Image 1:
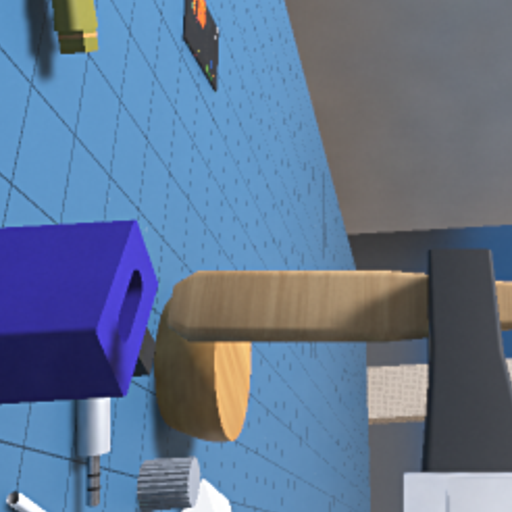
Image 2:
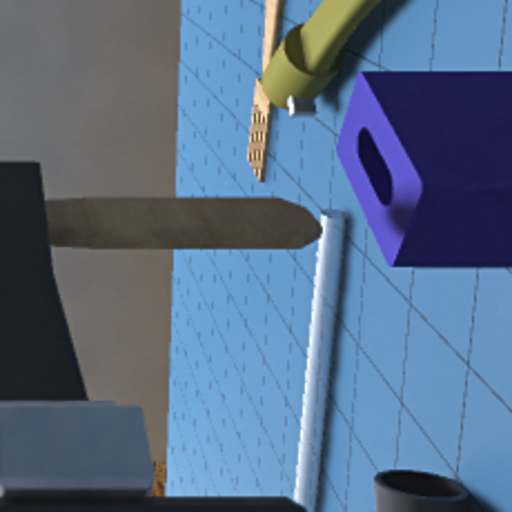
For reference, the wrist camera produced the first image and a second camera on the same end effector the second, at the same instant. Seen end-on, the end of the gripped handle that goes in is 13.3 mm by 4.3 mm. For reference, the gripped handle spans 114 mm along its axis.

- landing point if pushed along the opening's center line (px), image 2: (378,222)

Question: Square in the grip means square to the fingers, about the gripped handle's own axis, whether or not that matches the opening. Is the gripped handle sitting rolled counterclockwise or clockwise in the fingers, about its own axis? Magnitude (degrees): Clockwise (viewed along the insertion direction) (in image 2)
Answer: counterclockwise, 21°
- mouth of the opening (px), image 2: (374,165)

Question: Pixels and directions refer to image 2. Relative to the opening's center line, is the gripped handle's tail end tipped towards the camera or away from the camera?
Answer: towards

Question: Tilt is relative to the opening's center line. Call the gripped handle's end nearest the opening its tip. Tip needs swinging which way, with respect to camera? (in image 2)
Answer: Toward the camera.
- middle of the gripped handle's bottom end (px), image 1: (172,305)
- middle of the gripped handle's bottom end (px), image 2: (312,222)
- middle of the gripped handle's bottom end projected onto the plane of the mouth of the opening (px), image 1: (112,309)
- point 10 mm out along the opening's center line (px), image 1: (182,301)
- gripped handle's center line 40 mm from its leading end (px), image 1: (393,305)

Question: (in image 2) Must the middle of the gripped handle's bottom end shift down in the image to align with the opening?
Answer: no

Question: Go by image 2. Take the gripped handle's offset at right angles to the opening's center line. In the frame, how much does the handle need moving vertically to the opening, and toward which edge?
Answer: 9.5 mm, toward the top edge
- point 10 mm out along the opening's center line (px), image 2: (314,165)
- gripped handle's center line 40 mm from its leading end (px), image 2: (75,222)

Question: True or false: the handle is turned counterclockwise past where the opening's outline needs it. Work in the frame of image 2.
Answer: True

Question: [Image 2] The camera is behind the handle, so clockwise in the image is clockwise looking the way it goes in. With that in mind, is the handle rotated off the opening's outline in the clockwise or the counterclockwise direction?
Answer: It's rotated off in the counterclockwise direction.
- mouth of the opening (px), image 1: (130,305)
